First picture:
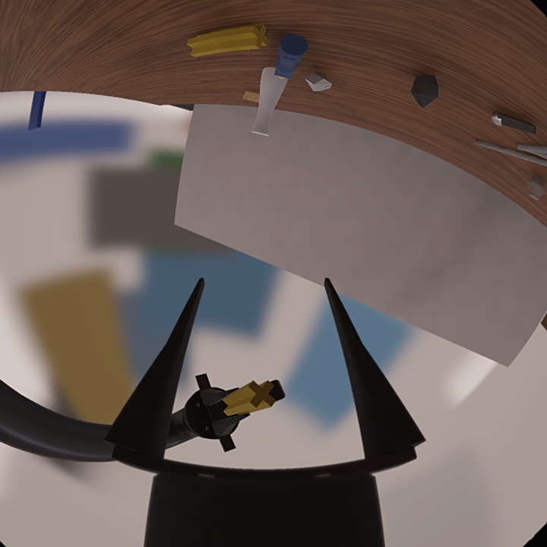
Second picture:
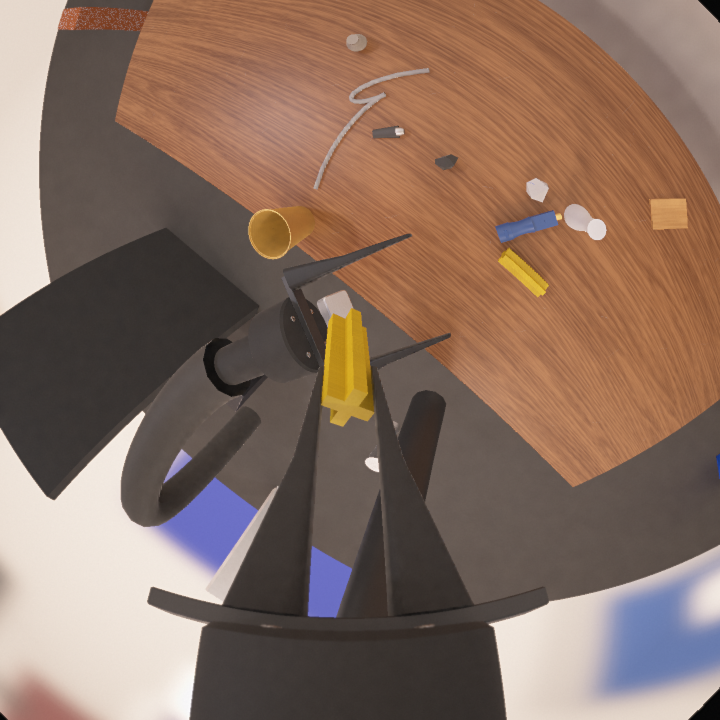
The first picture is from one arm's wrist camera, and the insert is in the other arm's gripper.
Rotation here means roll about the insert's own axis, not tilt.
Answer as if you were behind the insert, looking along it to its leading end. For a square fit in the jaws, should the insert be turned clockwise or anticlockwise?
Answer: anticlockwise
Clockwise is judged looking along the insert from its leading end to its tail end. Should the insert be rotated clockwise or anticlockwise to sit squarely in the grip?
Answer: clockwise
